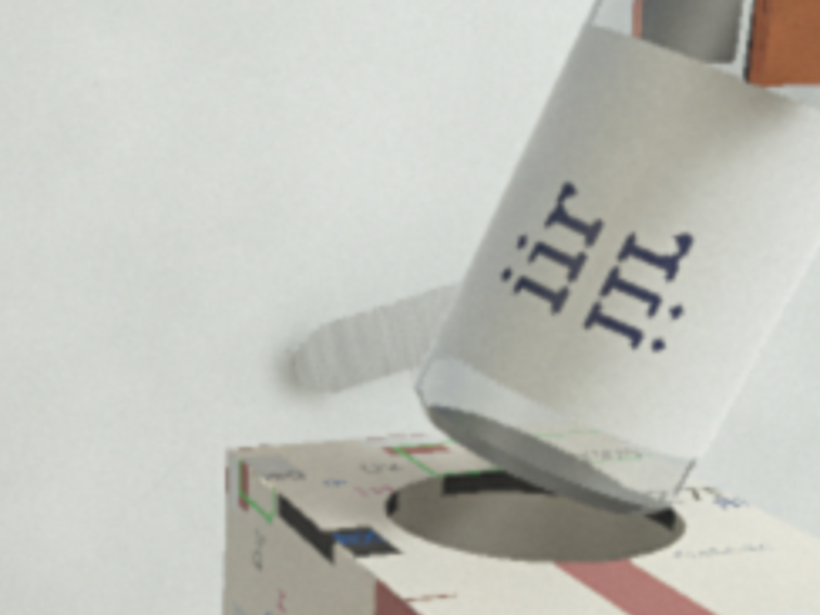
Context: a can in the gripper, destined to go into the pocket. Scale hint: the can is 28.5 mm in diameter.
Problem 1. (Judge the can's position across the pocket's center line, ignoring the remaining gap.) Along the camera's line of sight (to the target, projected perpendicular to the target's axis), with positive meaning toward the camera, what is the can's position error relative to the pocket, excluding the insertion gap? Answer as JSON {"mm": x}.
{"mm": -2.0}

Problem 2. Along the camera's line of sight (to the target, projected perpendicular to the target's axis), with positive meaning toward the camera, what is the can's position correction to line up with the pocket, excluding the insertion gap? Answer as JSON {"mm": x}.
{"mm": 2.0}

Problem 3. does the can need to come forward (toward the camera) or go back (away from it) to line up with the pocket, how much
forward, 2.0 mm

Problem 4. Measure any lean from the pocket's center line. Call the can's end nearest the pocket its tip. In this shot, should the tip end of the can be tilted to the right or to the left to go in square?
It should be tilted to the right.

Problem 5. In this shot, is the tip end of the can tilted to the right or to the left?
It's tilted to the left.
